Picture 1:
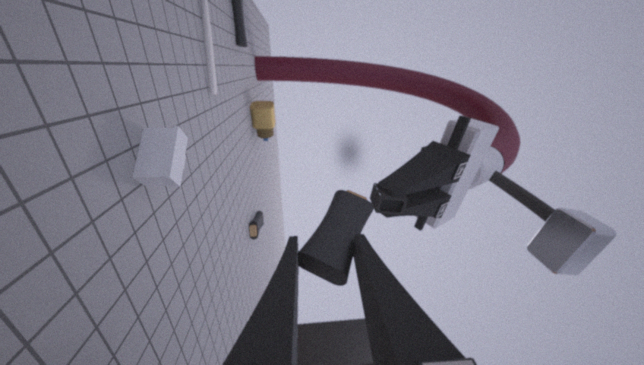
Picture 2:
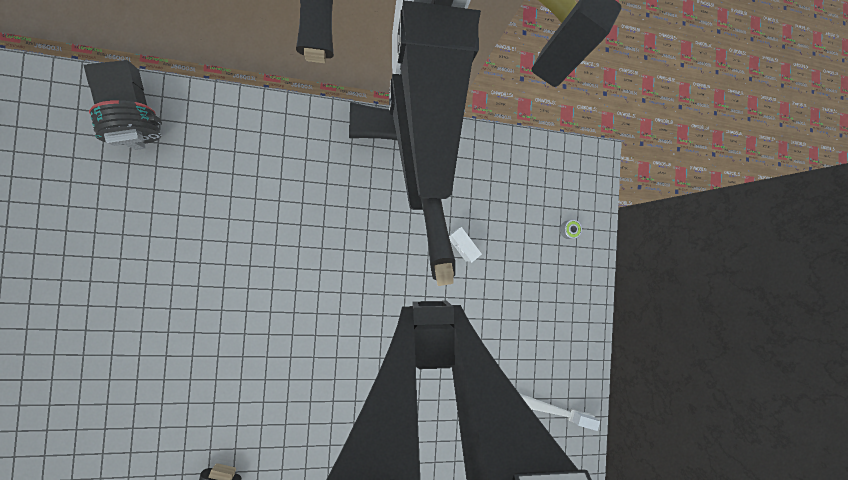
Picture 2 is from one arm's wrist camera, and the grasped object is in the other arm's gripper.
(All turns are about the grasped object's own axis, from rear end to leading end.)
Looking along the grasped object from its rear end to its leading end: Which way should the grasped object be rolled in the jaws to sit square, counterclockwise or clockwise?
Counterclockwise
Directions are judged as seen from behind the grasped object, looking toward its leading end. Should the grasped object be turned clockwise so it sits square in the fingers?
No
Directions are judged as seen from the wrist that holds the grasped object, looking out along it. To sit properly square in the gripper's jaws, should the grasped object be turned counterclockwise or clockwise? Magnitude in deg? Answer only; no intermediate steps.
Counterclockwise, 13°
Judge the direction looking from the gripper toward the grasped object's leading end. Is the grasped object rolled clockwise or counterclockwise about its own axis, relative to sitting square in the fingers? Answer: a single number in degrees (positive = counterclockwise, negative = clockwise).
-13
